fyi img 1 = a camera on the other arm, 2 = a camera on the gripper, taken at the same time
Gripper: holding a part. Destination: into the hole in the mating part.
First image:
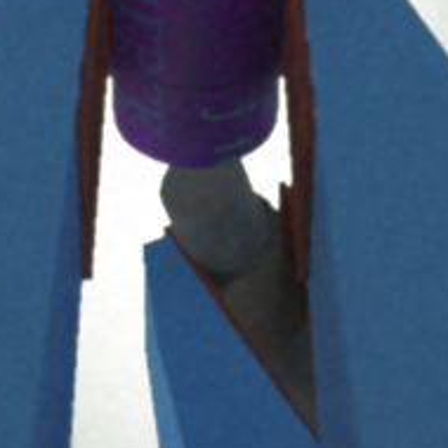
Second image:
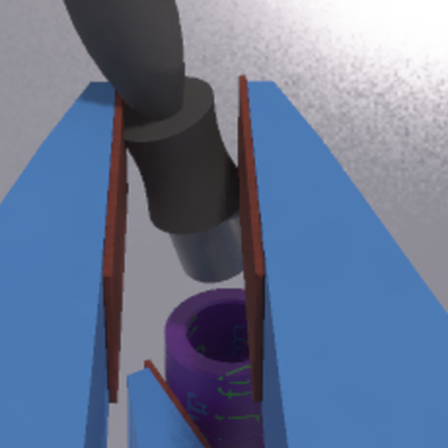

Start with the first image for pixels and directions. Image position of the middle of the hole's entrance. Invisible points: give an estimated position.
[195, 112]
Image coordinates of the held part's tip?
[201, 180]
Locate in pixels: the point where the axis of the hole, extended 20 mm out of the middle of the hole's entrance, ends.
[195, 252]
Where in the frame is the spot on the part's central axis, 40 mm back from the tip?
[288, 384]
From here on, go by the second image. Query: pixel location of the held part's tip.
[220, 256]
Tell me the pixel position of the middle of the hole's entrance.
[230, 329]
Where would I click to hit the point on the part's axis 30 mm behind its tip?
[146, 67]
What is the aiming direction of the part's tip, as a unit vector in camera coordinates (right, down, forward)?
[0.31, 0.84, 0.44]
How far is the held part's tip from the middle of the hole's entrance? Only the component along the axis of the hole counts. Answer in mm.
11.1 mm
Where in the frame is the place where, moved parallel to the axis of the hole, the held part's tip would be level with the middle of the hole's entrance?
[220, 323]
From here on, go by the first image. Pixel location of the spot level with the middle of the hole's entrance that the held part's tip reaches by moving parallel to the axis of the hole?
[201, 101]
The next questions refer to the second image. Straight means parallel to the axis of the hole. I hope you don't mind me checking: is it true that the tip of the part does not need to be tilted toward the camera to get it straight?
No
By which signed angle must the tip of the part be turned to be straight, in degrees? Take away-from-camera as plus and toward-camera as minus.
-2°
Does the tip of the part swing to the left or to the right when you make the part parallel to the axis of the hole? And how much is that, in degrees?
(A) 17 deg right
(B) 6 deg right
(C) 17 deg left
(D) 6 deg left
C
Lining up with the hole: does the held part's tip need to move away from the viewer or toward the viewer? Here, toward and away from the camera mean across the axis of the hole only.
Toward
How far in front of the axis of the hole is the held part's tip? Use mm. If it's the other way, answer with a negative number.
-1.2
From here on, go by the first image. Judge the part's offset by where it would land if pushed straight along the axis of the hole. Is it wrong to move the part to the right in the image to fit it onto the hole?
Yes
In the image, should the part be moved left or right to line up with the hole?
Left
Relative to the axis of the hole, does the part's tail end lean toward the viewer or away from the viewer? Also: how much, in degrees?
Away, 8 deg
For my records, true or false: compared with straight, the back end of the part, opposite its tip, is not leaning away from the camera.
False
